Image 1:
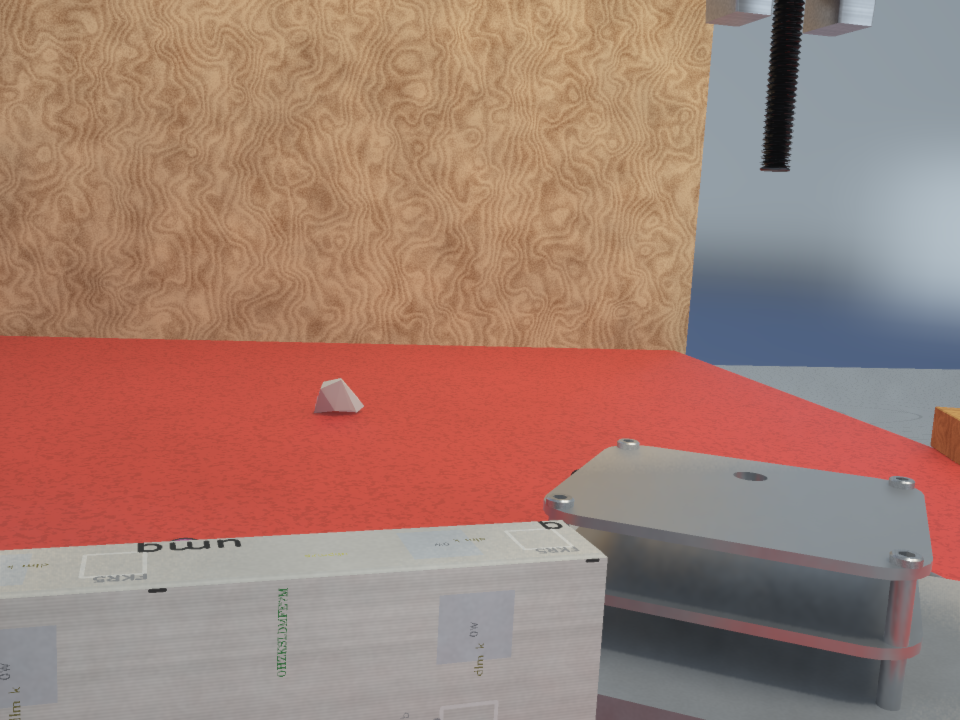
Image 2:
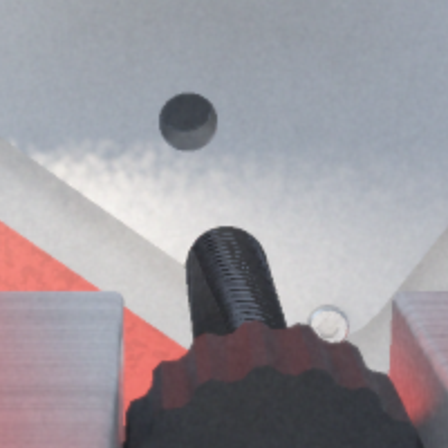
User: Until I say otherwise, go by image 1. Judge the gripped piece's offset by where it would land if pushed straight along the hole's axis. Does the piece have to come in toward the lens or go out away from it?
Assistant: out
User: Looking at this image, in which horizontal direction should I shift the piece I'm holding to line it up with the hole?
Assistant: To the right.
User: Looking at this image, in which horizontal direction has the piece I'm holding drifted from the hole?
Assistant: To the left.
